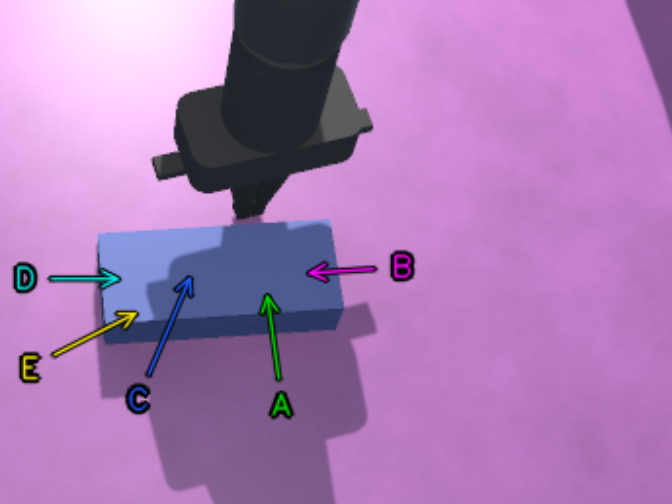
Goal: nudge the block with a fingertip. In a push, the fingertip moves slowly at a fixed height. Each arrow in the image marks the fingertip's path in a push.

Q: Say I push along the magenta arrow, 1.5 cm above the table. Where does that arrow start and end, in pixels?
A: From (374, 268) to (310, 273)

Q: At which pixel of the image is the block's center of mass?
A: (217, 281)

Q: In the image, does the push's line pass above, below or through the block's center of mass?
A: Through it

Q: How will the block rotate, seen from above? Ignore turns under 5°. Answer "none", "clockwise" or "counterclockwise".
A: none
